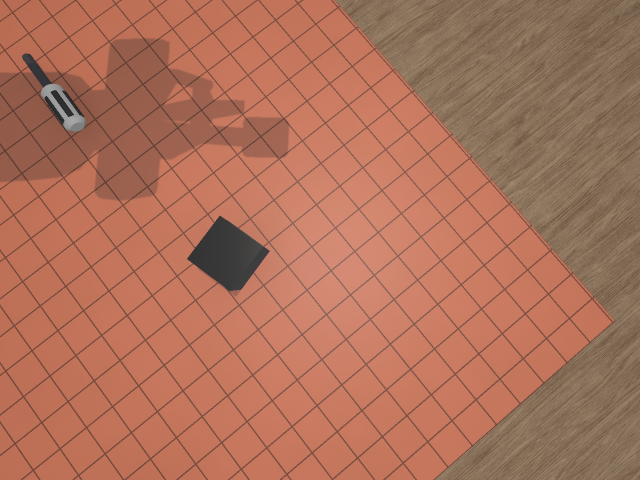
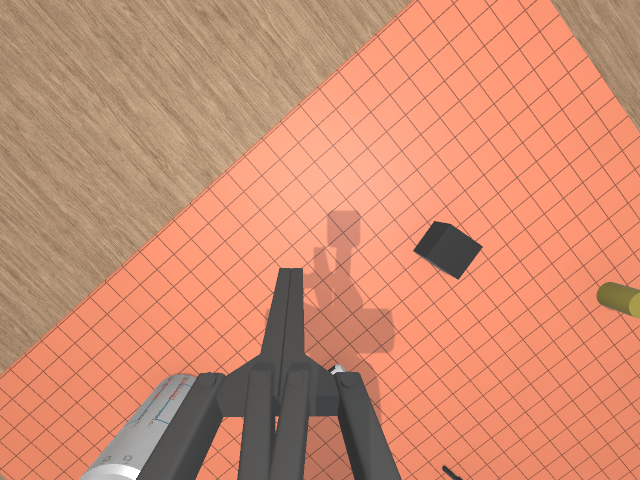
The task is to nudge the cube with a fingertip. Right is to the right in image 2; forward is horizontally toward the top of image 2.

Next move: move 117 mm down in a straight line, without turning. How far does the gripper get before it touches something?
All the way
